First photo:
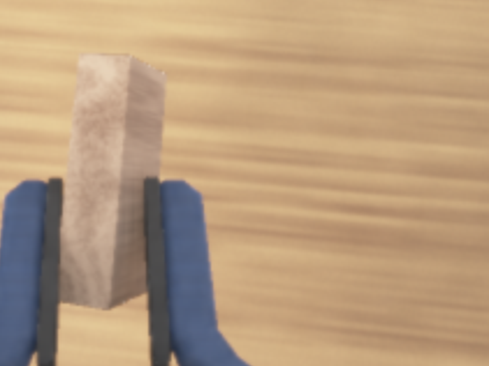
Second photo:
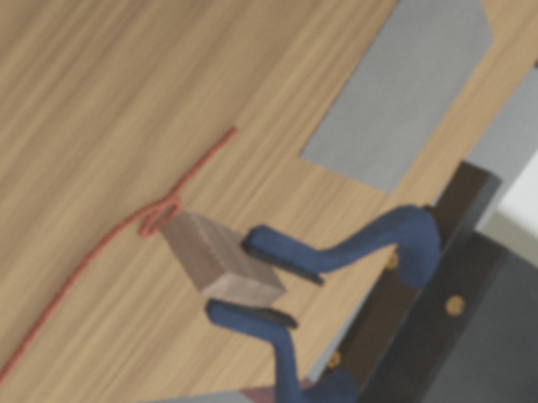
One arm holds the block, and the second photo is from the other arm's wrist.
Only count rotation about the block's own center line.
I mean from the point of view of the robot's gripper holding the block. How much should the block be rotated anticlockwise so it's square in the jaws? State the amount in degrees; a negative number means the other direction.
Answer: -21
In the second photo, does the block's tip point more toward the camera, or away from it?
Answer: toward
